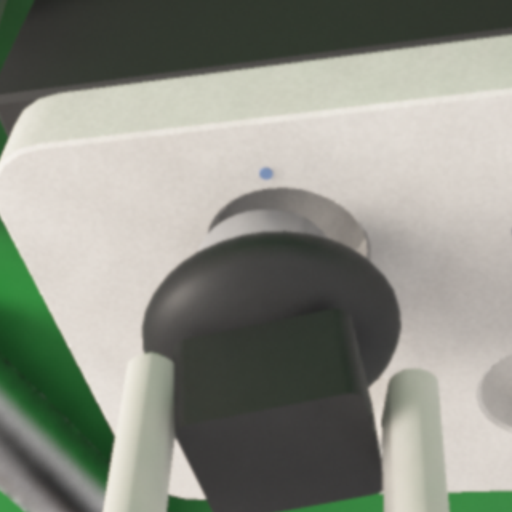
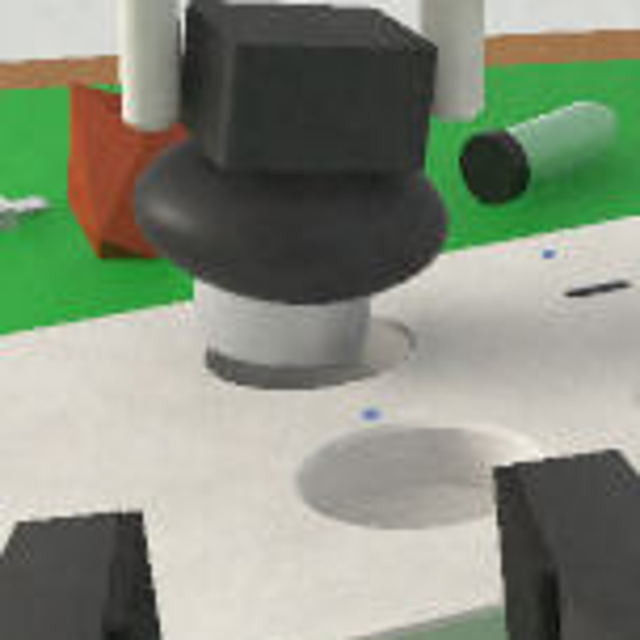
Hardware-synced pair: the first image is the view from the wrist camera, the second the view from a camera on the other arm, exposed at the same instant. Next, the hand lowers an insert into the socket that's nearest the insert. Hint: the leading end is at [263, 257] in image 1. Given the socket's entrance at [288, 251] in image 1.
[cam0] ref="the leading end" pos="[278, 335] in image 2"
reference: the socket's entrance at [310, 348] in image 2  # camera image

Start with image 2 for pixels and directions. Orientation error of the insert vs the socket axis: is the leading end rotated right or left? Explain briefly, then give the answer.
Leading end at [278, 335]
30 mm back along its center line: [303, 85]
If it were straight, that would be at [253, 85]
The difference has a component of 49.7 px right
At about 8.88 px/mm, that's 49.7 / 8.88 = 5.6 mm
Its rear end leans asin(5.6 / 30) = 11° that way, so its leading end points left
Final answer: left

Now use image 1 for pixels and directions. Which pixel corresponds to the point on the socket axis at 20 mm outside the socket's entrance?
[274, 350]

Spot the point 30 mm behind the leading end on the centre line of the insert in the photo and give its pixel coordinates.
[280, 417]

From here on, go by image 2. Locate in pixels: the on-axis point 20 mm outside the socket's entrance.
[294, 184]

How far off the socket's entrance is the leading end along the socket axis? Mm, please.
2.0 mm

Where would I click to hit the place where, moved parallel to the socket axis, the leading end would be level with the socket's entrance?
[280, 351]

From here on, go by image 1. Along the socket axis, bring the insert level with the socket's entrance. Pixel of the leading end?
[265, 248]
